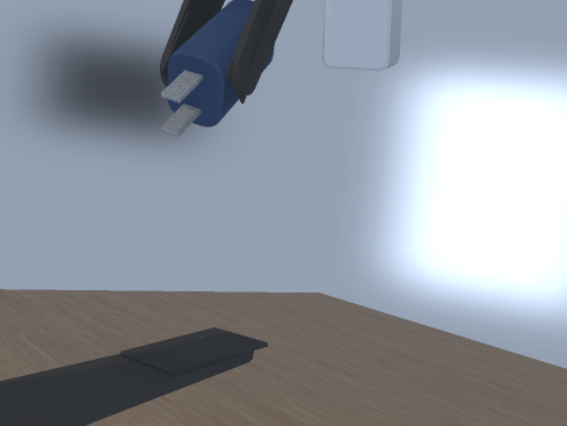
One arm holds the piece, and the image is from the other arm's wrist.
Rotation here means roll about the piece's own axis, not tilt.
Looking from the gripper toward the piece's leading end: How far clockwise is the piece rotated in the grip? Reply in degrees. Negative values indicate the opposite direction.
-15.2
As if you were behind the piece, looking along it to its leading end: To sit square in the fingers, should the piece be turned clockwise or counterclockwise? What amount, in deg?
clockwise, 15.2 degrees
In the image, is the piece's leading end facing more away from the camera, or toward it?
toward
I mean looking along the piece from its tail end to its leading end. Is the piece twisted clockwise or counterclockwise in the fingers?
counterclockwise
